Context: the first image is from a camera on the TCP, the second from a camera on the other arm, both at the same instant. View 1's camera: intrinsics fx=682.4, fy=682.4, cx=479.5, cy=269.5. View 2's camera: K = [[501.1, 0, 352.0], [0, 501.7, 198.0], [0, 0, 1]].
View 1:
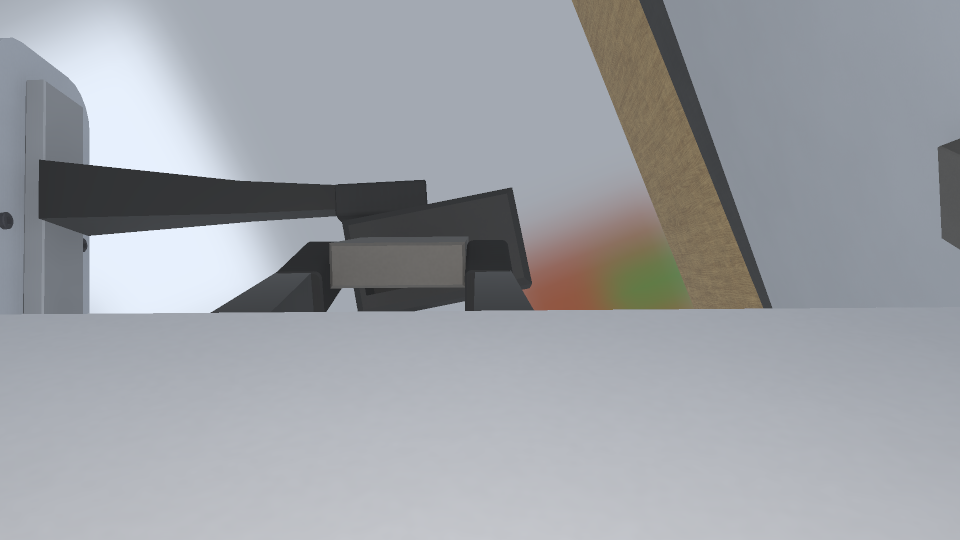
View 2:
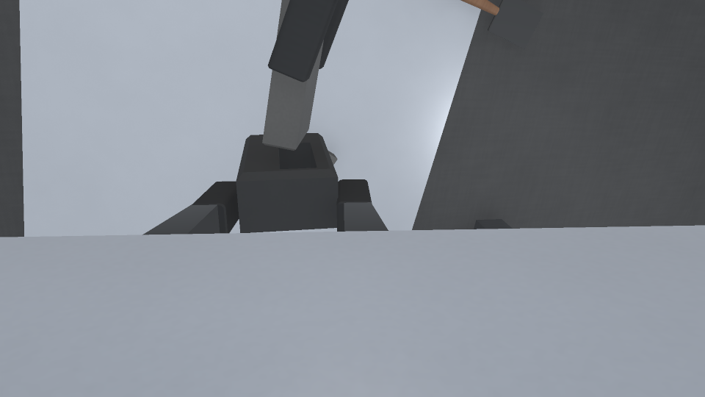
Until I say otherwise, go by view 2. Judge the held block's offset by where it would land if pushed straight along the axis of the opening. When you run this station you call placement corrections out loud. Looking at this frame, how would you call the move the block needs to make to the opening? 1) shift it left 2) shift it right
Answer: 2

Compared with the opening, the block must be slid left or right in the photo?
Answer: Right

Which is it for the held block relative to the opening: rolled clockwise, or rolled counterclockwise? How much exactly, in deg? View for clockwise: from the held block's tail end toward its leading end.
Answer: clockwise, 11 deg

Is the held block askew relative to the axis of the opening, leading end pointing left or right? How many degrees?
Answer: left, 11 deg

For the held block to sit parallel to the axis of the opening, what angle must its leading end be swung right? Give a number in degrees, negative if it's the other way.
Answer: 11

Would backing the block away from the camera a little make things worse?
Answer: Yes
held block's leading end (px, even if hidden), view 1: (415, 254)
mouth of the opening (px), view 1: (415, 266)
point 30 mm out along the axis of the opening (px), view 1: (401, 252)
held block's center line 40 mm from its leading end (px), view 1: (399, 263)
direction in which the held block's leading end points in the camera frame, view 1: [0.00, -0.08, 1.00]
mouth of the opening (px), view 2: (296, 154)
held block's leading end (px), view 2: (287, 137)
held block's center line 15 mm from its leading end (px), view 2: (294, 93)
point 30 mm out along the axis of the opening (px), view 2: (292, 62)
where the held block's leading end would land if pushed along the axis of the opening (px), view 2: (288, 153)
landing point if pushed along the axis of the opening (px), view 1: (417, 257)
